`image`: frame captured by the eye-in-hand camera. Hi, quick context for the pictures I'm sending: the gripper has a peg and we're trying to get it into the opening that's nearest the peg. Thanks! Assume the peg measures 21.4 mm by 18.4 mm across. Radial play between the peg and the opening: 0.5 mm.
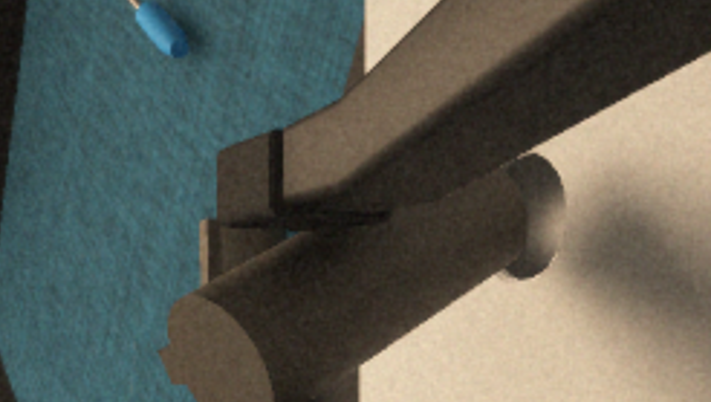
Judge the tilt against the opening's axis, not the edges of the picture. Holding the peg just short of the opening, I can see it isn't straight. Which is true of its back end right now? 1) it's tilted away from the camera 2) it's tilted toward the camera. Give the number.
2

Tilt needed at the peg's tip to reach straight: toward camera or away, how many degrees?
Toward, 14°

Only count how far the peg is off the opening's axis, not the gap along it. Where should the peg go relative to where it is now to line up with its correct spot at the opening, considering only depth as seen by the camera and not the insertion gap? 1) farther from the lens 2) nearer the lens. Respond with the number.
1

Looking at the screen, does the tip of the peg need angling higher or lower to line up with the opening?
Lower

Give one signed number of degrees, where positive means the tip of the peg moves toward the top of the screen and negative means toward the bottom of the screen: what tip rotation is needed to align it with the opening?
-24
